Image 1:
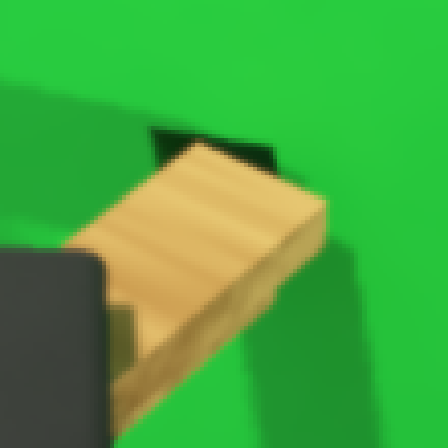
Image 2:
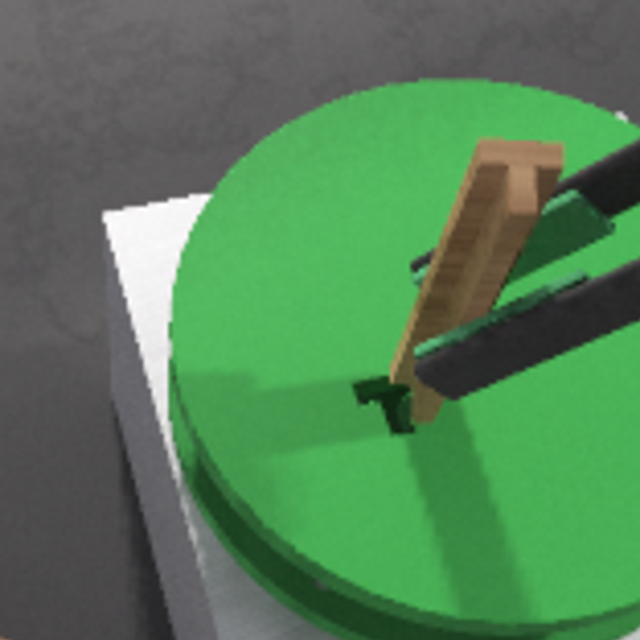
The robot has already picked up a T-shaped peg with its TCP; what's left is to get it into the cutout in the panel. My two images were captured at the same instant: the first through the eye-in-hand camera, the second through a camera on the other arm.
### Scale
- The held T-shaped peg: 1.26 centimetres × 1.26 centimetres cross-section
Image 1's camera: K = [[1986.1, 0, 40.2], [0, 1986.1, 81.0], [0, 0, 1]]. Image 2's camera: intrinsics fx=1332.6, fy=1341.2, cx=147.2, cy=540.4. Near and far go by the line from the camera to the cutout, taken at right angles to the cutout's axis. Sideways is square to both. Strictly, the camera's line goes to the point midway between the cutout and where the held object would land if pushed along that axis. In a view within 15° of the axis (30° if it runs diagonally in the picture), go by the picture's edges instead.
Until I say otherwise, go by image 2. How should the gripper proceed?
Swing the T-shaped peg's tail end 3 deg away from the viewer, pivoting on its tip. Turn it 17 deg anticlockwise, as seen from its tail end. Move the T-shaped peg 4.7 mm to the left and 3.0 mm toward the viewer. Then push it straight in.
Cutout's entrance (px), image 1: (221, 209)
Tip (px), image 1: (258, 233)
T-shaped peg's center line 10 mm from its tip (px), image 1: (183, 295)
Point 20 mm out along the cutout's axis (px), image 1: (66, 318)
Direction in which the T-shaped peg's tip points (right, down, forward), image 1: [0.65, -0.44, 0.62]
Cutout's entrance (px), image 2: (393, 405)
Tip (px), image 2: (422, 394)
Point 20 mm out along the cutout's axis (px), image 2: (411, 351)
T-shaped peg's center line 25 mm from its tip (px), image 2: (451, 331)
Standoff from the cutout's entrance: 2.4 mm
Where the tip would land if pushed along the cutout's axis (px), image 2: (420, 400)
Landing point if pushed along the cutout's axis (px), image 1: (275, 221)
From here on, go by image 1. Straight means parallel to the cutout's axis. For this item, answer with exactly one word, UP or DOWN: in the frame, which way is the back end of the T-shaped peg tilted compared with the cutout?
DOWN
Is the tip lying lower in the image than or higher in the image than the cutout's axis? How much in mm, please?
3.4 mm lower
